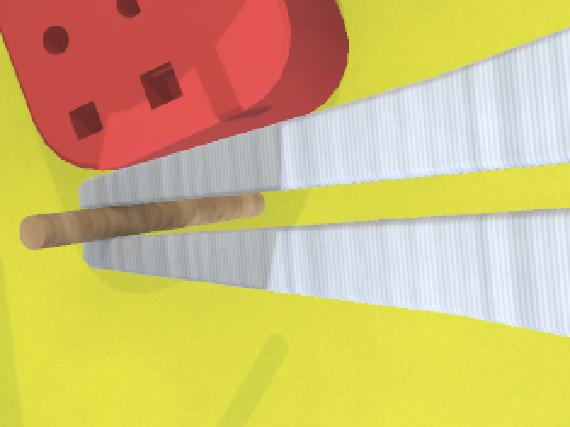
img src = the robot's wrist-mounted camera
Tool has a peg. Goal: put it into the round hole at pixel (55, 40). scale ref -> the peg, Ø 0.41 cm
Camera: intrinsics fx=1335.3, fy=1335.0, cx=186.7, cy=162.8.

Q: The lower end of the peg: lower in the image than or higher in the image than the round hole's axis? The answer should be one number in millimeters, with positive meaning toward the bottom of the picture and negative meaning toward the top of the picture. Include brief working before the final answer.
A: Tip at [253, 203], round hole at [55, 40]
Gap along the axis ≈ 3.5 mm
Pushed straight in, it lands at [261, 202]
Its miss has a component of 154.3 px toward the bottom of the picture
Scale that way ≈ 6.48 px/mm
Offset = 154.3 / 6.48 = 23.8 mm
Final answer: +23.8
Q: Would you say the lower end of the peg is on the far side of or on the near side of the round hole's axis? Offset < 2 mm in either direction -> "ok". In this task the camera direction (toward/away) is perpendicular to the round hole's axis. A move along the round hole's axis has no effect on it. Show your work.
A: Tip at [253, 203], round hole at [55, 40]
Gap along the axis ≈ 3.5 mm
Pushed straight in, it lands at [261, 202]
Its miss has a component of 210.7 px to the near side
Scale that way ≈ 5.93 px/mm
Offset = 210.7 / 5.93 = 35.5 mm
Final answer: near side
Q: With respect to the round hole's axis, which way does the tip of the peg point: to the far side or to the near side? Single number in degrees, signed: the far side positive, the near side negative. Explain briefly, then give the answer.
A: If it were straight, the peg would be seen about 20° from end-on
It's seen about 32° from end-on
Its tail end leans 32 - 20 = 12° to the far side, so its tip points to the near side
Final answer: -12
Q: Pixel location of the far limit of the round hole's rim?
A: [42, 40]
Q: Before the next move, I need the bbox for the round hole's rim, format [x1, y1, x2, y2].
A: [42, 25, 69, 55]
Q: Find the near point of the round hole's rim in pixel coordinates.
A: [69, 40]
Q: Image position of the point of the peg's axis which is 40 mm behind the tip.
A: [79, 226]
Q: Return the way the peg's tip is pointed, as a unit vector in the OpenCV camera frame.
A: [0.57, -0.05, 0.82]
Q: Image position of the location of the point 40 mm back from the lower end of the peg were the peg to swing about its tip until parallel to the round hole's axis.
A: [141, 217]
